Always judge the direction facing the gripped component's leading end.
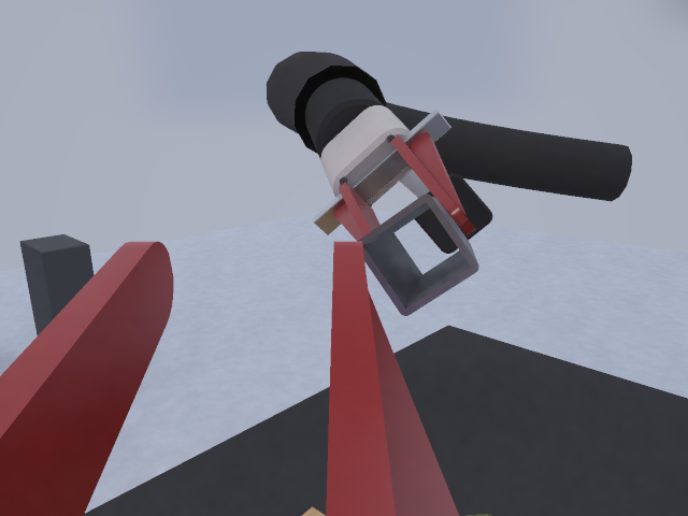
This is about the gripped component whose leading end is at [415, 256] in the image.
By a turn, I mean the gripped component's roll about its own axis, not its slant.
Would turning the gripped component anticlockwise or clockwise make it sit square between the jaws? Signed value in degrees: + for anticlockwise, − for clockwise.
5
